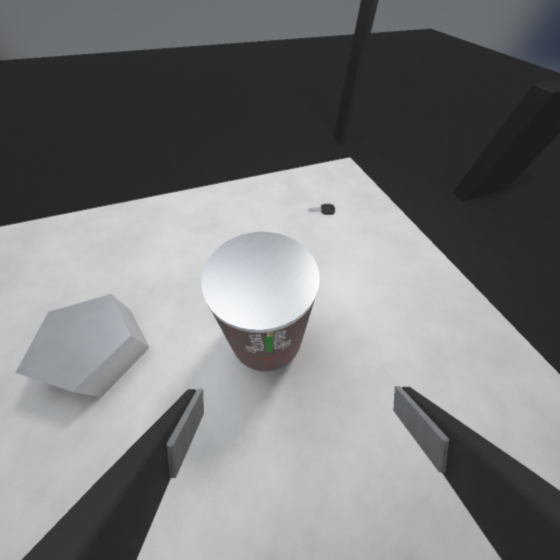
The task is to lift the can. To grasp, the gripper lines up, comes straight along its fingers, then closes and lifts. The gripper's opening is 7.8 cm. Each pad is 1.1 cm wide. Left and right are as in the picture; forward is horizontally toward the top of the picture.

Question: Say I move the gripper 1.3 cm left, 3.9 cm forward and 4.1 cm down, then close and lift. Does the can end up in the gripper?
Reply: No

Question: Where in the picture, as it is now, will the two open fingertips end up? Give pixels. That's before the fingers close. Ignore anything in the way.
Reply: (211, 339) and (330, 338)

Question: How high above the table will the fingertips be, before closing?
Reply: 8.3 cm

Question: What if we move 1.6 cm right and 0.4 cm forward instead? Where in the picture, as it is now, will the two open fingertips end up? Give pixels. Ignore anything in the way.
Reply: (244, 388) and (427, 386)

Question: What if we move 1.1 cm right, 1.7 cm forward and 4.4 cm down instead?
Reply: (246, 377) and (373, 376)

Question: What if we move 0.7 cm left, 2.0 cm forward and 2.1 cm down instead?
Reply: (207, 361) and (353, 360)
